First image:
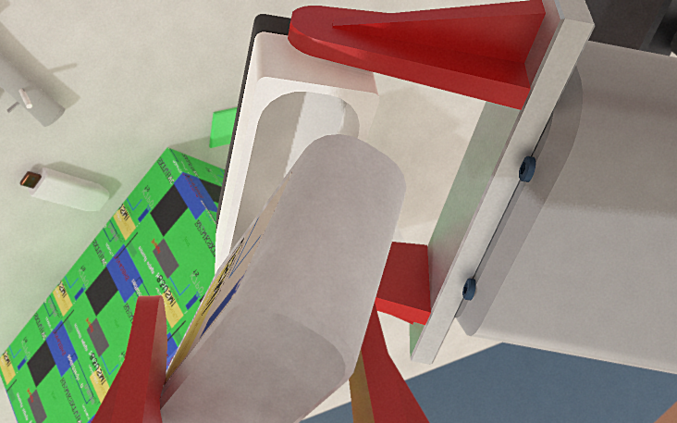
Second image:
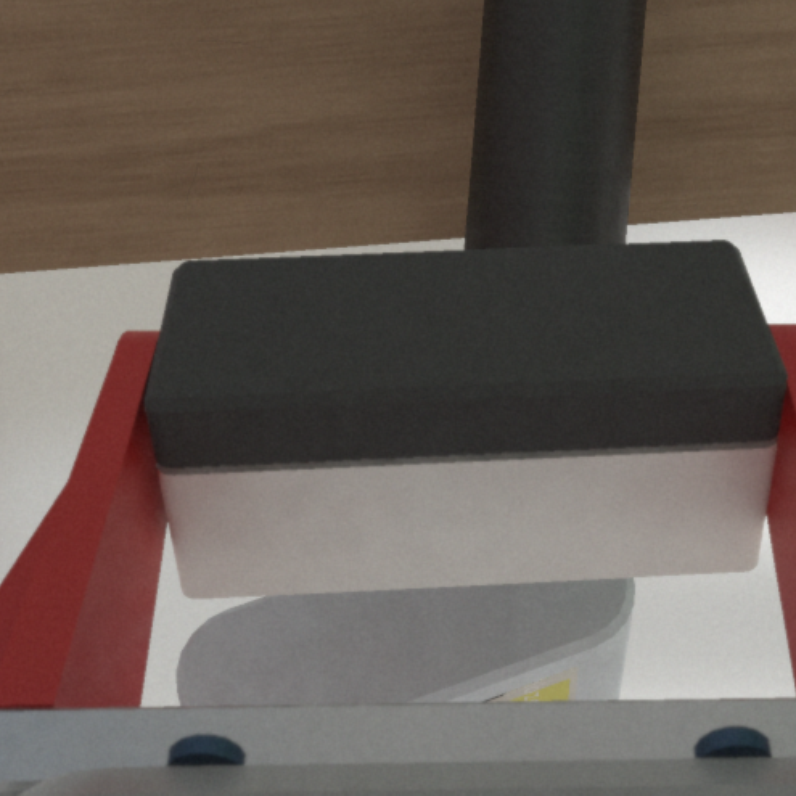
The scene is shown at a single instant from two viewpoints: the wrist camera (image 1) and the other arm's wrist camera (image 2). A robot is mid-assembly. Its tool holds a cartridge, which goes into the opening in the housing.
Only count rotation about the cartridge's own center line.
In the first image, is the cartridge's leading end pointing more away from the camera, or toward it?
Away

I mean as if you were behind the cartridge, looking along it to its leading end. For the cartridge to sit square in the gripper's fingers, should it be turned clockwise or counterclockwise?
Counterclockwise

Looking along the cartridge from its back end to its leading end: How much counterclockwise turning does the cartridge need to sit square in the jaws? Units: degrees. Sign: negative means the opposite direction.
28

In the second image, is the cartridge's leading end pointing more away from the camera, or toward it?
Toward
